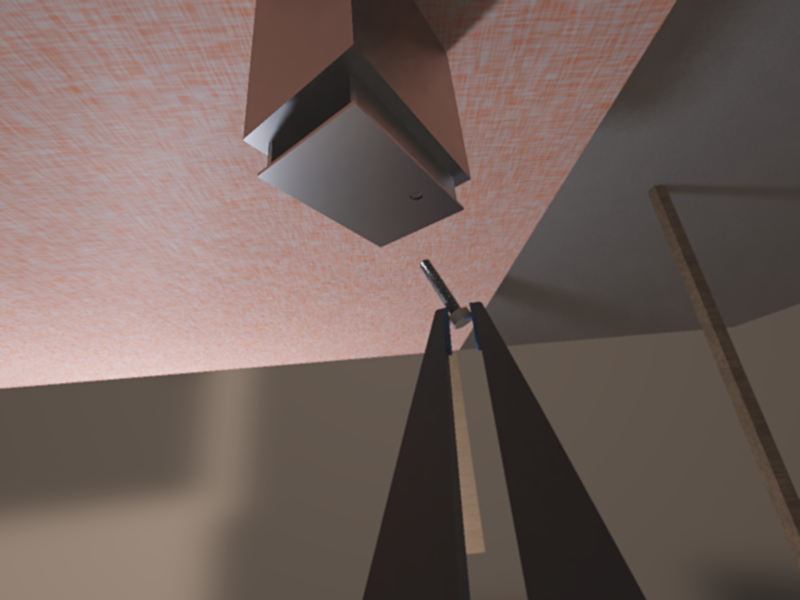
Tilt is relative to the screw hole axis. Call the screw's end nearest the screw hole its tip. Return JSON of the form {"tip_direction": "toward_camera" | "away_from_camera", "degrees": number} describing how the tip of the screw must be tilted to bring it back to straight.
{"tip_direction": "toward_camera", "degrees": 4}

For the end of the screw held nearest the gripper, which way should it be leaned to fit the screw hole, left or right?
left

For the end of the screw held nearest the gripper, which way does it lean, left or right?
right
